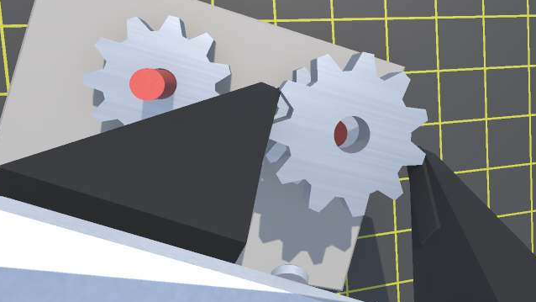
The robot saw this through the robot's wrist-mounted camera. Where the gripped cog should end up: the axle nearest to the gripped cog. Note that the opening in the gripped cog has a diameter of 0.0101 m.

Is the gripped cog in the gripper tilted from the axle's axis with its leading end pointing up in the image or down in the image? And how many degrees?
Down, 1°
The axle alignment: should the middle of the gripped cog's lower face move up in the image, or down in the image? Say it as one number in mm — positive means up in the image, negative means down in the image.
-2
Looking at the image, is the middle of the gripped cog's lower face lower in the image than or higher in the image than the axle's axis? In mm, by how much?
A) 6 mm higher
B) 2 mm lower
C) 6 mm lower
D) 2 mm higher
D
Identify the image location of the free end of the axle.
(333, 133)
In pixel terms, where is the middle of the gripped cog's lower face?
(342, 130)
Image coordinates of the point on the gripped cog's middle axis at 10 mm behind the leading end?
(351, 134)
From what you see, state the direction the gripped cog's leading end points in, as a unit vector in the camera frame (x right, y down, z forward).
[-0.25, -0.04, 0.97]
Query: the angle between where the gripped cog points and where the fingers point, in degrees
34°
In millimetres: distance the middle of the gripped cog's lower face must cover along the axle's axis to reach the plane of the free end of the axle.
Unclear from nearly end-on: probably 4 to 18 mm. A side view would help.
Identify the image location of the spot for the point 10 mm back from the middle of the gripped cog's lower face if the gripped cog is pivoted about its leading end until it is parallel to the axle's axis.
(351, 134)
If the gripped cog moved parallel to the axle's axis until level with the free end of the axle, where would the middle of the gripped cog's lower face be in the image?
(335, 126)
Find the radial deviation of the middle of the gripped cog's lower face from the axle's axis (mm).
2 mm
